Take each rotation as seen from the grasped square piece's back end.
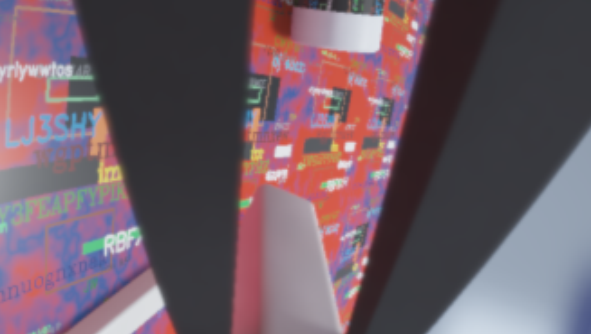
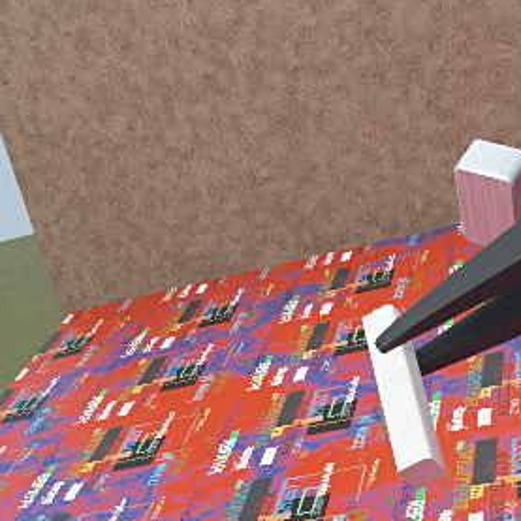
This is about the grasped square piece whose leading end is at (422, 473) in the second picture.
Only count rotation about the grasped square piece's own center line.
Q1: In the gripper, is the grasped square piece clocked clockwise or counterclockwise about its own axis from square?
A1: clockwise
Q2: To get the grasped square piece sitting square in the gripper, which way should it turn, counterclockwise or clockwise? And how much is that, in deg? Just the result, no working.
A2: counterclockwise, 19.8°
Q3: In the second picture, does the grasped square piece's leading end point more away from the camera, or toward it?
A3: toward
